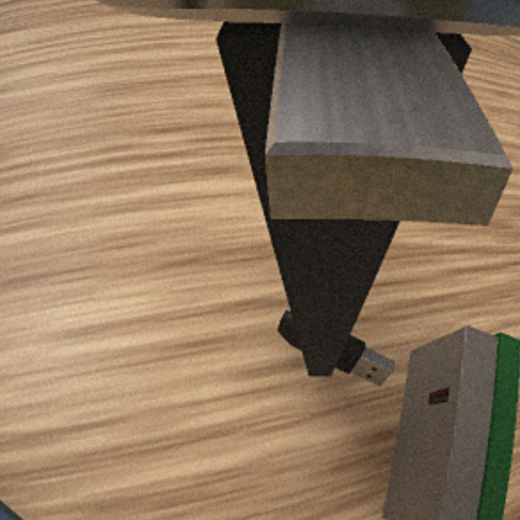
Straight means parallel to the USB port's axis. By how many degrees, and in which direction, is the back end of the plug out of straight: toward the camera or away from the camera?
15°, away from the camera
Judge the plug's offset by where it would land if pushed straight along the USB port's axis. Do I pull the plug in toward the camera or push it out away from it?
Pull it in toward the camera, 8 mm.
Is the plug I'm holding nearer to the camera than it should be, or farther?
It's farther than it should be.
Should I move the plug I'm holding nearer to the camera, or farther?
I should move it nearer.
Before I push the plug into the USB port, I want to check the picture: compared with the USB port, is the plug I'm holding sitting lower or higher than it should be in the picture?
higher
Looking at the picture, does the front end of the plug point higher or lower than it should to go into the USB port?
lower
